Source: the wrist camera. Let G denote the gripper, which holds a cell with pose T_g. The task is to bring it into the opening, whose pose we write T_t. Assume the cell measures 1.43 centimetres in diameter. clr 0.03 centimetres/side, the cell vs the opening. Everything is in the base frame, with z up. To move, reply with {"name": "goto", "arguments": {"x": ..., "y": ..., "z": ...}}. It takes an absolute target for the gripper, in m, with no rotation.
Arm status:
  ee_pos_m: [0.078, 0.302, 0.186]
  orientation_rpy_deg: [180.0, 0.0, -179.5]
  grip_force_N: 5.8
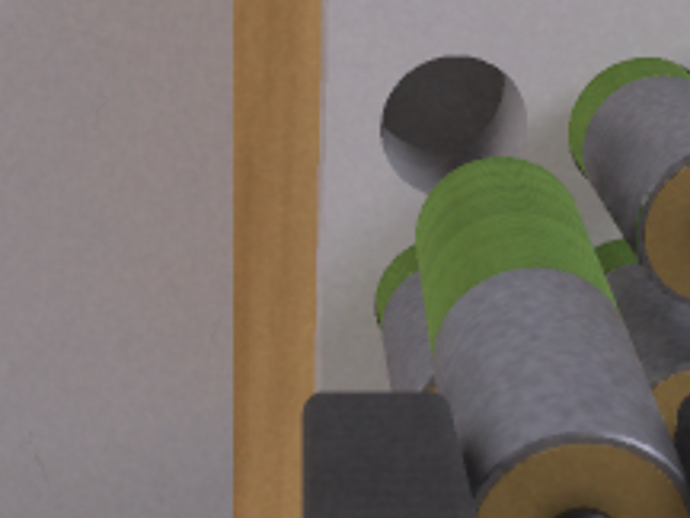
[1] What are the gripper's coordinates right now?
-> [0.078, 0.302, 0.186]
